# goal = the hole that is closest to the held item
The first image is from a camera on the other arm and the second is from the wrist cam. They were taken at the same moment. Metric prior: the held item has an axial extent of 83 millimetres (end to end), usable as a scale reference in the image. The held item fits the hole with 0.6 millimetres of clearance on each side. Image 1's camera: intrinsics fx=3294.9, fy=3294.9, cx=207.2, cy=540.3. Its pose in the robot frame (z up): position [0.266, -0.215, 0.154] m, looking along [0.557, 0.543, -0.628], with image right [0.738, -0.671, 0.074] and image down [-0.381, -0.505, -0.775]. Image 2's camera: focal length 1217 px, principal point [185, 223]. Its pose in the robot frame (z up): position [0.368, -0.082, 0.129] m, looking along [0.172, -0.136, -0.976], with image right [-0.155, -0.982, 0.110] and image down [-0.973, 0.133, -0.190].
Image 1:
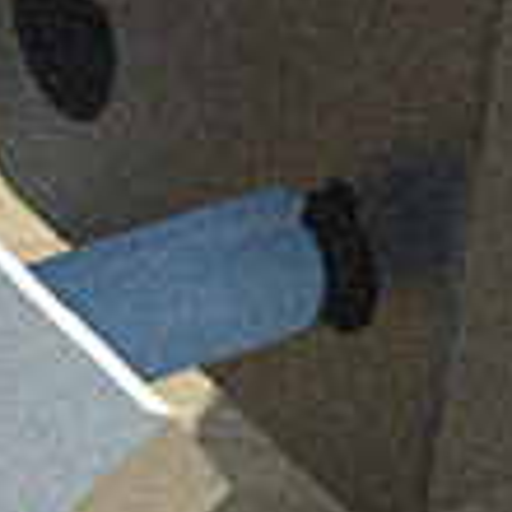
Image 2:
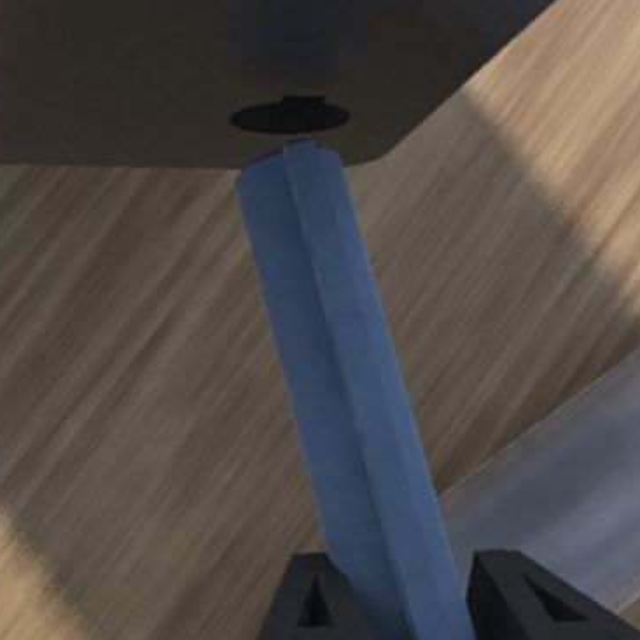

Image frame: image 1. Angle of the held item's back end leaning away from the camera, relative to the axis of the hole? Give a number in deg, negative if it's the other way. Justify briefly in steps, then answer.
If it were straight, the held item would be seen about 59° from end-on
It's seen about 45° from end-on
Its back end leans 59 - 45 = 14° nearer to the camera, so its tip points further from the camera
Final answer: -14
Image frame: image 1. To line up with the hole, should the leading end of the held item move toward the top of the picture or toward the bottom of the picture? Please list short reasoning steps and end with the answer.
Tip at [279, 267], hole at [334, 263]
Gap along the axis ≈ 3.7 mm
Pushed straight in, it lands at [330, 251]
Its miss has a component of 13.3 px toward the top of the picture
Scale that way ≈ 16.52 px/mm
Offset = 13.3 / 16.52 = 0.8 mm
Final answer: Down
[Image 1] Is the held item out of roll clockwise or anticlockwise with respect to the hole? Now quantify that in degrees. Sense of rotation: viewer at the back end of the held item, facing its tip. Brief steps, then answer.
Across its tip, its midline runs from [265, 325] to [293, 207]
Matched to the hole, that would run from [265, 325] to [293, 207]
So it's rolled about 0°
Final answer: 0°
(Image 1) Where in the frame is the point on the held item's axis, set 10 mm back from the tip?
[164, 306]
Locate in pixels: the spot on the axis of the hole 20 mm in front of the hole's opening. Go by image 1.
[53, 354]
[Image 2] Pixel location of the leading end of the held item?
[285, 165]
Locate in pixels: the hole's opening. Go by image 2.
[289, 118]
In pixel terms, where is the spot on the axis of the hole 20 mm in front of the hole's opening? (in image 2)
[296, 386]
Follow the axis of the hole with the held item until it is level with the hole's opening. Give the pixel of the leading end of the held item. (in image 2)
[284, 116]
